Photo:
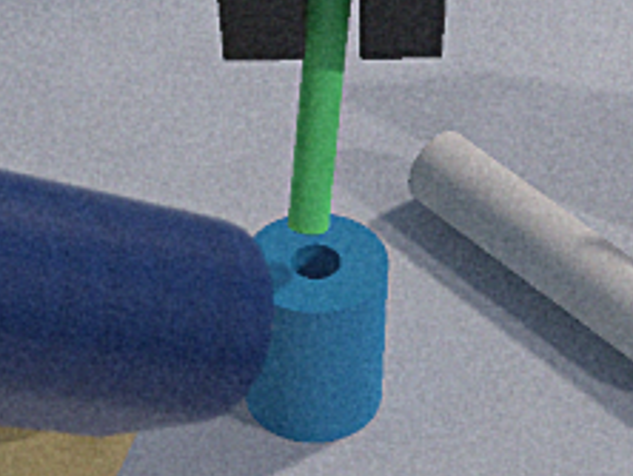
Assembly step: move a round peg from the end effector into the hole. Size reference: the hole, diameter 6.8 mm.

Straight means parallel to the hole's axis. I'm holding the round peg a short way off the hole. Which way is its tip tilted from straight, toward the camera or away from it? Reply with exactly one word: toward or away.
toward

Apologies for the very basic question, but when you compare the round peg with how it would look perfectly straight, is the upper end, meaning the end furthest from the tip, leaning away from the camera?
Yes

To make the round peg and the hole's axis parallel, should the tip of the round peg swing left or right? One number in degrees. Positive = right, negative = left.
4.5
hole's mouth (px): [315, 261]
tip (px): [307, 228]
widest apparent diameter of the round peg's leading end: 41 px
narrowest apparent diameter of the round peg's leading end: 15 px
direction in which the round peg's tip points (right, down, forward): [-0.08, 0.83, 0.55]
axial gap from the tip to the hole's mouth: 5.8 mm
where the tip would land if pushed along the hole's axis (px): [307, 262]
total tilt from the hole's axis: 21.4°
